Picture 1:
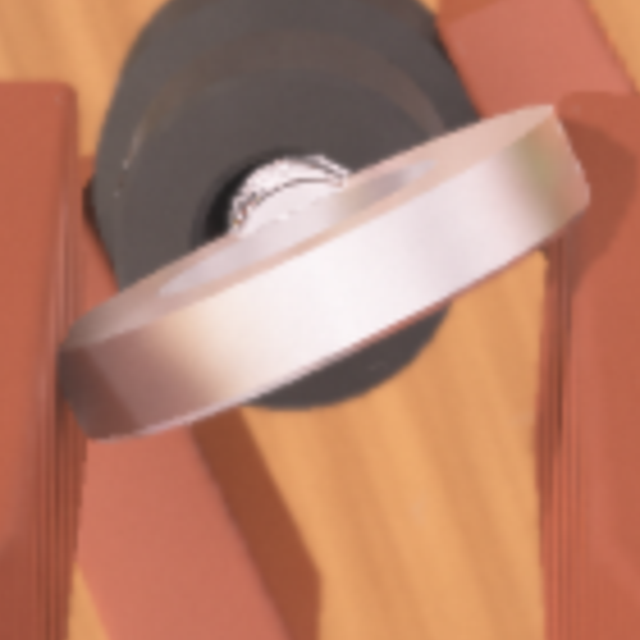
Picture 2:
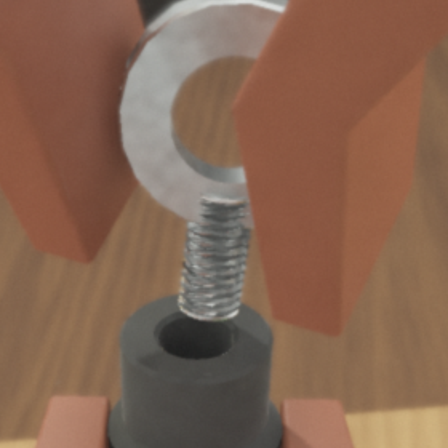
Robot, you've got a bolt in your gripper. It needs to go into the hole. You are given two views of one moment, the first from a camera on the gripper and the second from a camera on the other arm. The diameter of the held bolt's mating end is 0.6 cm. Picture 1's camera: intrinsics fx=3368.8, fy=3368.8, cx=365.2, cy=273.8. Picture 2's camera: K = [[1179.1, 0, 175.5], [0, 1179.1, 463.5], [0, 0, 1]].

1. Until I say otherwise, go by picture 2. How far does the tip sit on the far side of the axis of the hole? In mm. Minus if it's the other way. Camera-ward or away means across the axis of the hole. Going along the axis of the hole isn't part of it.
1
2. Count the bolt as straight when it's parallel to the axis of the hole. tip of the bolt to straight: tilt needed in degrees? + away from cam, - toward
+7°
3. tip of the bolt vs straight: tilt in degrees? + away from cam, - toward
-7°
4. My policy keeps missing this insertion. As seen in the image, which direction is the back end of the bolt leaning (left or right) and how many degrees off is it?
Right, 6 degrees
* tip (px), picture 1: (302, 227)
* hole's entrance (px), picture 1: (288, 244)
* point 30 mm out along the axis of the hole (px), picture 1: (276, 463)
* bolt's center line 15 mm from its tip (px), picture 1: (315, 263)
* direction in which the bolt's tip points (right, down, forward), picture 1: [-0.05, -0.10, 0.99]
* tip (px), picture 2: (208, 307)
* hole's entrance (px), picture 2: (196, 333)
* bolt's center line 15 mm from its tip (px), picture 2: (228, 154)
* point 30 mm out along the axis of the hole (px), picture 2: (200, 20)
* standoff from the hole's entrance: 2 mm
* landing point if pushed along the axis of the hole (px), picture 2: (208, 328)
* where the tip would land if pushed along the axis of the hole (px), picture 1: (303, 213)
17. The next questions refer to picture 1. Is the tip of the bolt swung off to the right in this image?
No.
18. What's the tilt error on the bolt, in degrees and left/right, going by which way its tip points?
2° left
